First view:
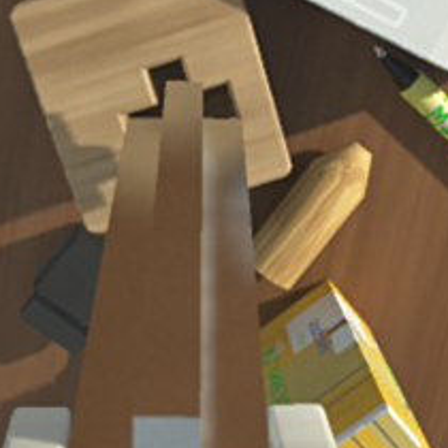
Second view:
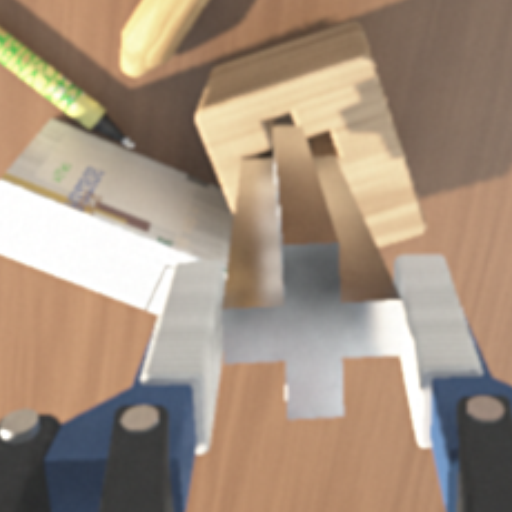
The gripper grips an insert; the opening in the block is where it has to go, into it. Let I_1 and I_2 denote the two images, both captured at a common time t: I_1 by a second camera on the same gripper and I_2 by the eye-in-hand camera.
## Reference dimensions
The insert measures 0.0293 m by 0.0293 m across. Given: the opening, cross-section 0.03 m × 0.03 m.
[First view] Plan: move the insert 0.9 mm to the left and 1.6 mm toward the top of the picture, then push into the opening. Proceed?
Not yet. Swing the insert's back end 3° to the right and 11° toward the top of the picture, pivoting on its tip. Twist it 17° anticlockwise, as seen from its back end. Then make that move, and guide it straight in.
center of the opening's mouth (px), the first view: (179, 116)
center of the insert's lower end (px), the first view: (184, 135)
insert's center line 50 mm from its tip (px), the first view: (179, 231)
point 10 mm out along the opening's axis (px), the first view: (180, 124)
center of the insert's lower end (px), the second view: (288, 172)
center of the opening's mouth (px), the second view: (292, 157)
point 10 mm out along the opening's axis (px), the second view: (291, 169)
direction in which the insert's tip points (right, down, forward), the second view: [-0.06, -0.11, 0.99]
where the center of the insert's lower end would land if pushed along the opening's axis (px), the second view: (289, 153)
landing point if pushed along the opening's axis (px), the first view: (182, 122)
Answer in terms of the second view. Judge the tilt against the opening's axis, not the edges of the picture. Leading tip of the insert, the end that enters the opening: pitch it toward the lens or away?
Toward the lens
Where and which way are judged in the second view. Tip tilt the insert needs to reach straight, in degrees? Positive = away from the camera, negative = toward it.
-11°
